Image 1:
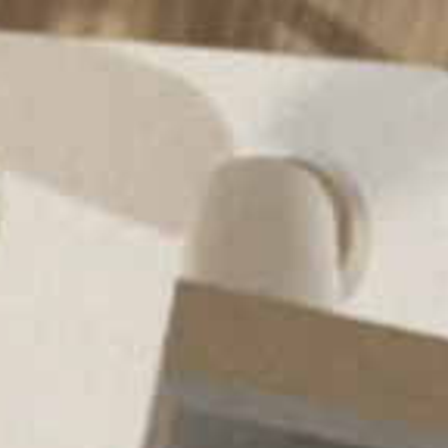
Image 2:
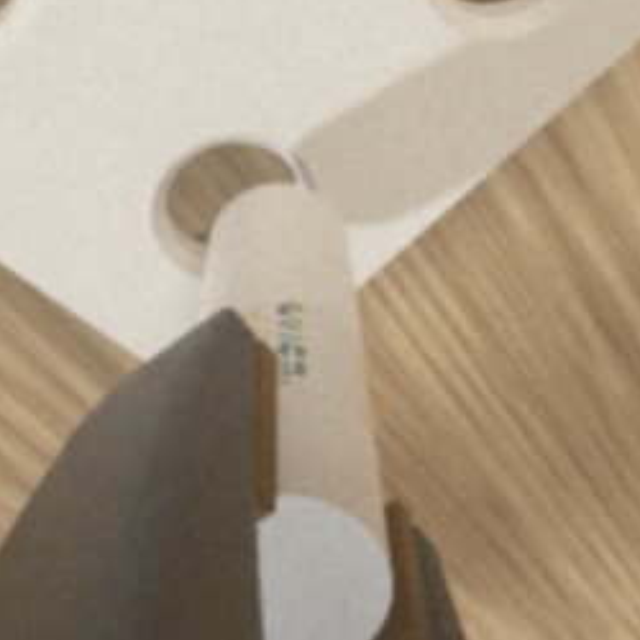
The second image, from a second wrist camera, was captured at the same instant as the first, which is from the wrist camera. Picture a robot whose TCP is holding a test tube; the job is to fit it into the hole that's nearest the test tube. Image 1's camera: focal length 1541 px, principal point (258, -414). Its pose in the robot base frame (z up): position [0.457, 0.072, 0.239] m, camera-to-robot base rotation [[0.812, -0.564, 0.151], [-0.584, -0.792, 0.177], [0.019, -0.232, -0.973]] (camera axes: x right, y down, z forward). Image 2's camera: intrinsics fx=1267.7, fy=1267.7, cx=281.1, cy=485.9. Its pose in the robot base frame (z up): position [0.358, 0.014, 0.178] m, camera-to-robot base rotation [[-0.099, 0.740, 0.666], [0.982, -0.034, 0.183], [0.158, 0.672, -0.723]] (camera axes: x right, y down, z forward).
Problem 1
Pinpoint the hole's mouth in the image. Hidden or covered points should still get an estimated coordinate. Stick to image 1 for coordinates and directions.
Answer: (283, 235)

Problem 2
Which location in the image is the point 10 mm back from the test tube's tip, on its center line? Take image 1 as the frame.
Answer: (259, 262)

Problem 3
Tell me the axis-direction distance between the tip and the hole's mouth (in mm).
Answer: 10.2 mm

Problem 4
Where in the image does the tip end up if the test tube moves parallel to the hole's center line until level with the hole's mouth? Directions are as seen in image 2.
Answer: (267, 207)

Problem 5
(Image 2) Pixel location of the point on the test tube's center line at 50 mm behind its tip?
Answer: (278, 449)

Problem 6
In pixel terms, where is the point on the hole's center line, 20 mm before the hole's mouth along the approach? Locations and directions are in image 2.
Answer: (257, 298)

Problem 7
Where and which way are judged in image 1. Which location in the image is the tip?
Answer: (261, 225)

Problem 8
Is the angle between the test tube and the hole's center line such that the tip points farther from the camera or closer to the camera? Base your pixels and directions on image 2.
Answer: farther

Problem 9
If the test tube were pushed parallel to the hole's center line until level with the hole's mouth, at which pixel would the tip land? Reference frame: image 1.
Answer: (259, 211)

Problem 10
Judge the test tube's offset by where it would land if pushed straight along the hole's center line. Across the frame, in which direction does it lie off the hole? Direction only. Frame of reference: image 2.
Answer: right

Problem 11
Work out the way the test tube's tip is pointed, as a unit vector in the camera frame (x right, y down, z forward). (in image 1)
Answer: [0.02, -0.01, 1.00]

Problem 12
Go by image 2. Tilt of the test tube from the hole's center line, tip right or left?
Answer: right

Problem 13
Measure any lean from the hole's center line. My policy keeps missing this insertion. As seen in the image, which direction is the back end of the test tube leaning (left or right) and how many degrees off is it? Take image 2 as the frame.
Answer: Left, 6.3 degrees

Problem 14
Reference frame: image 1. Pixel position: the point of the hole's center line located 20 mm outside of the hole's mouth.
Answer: (290, 267)

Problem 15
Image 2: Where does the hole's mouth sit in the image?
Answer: (235, 212)

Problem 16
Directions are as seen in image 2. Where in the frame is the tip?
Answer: (279, 249)
